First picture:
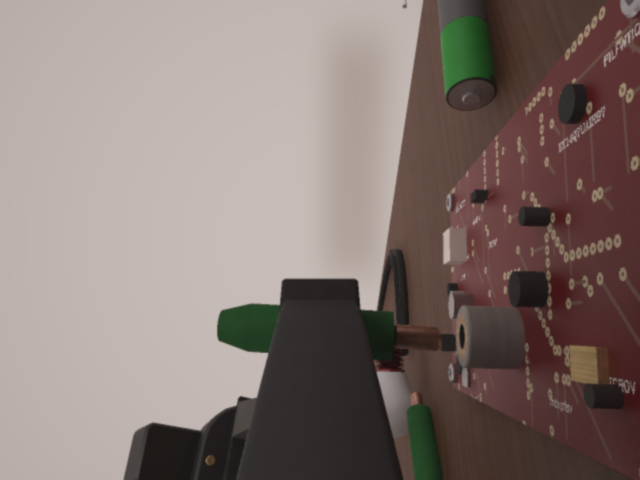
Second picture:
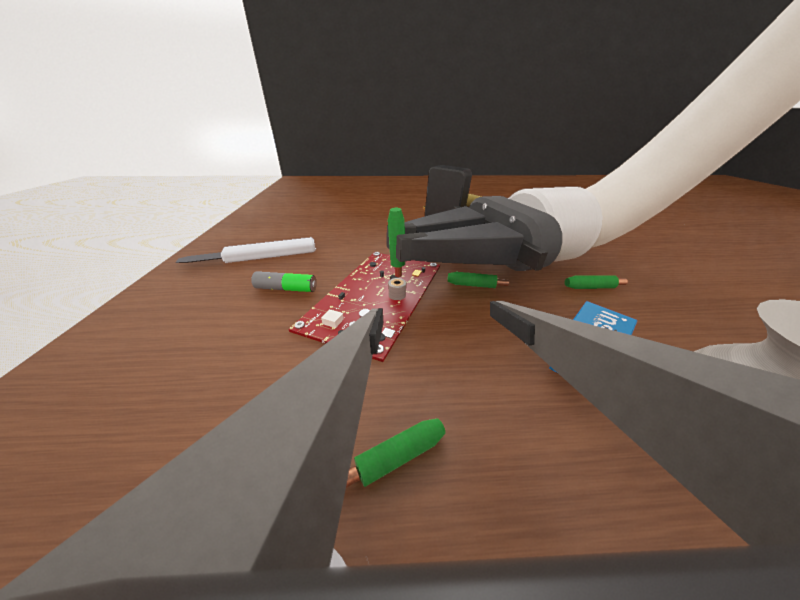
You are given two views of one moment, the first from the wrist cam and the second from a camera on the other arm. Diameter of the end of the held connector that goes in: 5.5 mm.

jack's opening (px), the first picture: (462, 336)
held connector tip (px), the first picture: (440, 339)
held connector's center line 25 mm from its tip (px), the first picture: (332, 332)
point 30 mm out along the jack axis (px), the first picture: (333, 332)
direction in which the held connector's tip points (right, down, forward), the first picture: [1.00, 0.05, -0.08]
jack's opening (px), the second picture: (397, 282)
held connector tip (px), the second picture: (398, 276)
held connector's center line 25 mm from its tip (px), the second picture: (397, 246)
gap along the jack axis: 5 mm
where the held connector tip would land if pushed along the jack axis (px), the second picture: (398, 281)
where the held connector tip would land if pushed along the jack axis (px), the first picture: (463, 339)
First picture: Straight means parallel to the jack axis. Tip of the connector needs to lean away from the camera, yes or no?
Yes
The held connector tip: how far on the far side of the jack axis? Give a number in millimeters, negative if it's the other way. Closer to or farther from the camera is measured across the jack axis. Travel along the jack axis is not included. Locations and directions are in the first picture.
-1
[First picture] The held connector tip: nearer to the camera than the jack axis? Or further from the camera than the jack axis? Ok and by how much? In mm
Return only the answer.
1 mm nearer
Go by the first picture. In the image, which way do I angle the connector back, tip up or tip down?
Tip up
